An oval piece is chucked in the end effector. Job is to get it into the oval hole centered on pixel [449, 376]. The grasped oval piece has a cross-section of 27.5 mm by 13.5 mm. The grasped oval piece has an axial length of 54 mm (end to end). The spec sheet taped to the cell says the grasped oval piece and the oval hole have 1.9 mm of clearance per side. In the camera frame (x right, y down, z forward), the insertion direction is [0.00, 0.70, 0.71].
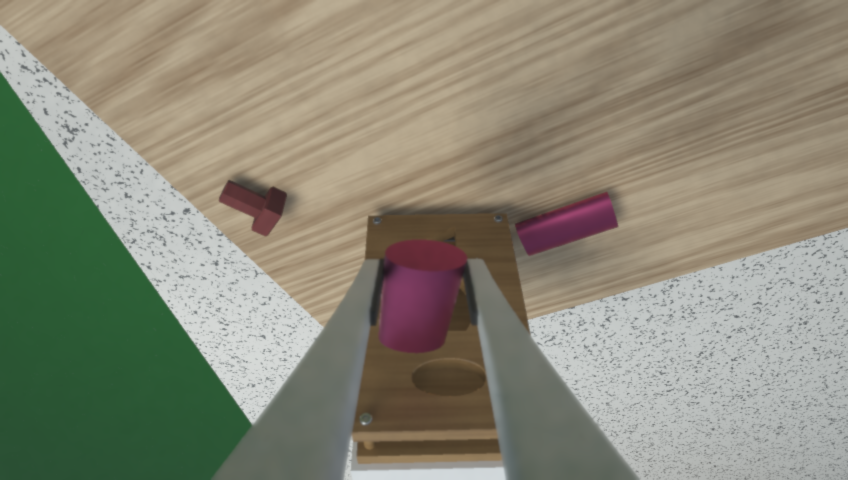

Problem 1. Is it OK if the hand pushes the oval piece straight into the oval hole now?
No. Tilt the oval piece's back end 6° left and 4° farther from the camera, pivoting on its leading end. Move the oval piece 15.8 mm right and 6.6 mm closer to the camera. Then push it straight in.

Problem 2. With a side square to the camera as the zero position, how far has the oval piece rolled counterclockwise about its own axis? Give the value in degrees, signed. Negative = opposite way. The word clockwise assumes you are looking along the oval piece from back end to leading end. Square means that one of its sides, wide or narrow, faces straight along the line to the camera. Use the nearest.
+8

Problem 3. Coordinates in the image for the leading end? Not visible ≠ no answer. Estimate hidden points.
(412, 338)

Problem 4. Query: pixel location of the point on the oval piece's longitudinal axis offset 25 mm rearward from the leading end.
(417, 304)

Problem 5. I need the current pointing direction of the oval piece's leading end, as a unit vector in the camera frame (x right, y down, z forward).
[-0.11, 0.65, 0.75]

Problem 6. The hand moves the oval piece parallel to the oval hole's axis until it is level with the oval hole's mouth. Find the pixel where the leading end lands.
(412, 362)

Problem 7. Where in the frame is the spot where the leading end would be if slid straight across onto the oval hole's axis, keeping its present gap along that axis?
(450, 353)
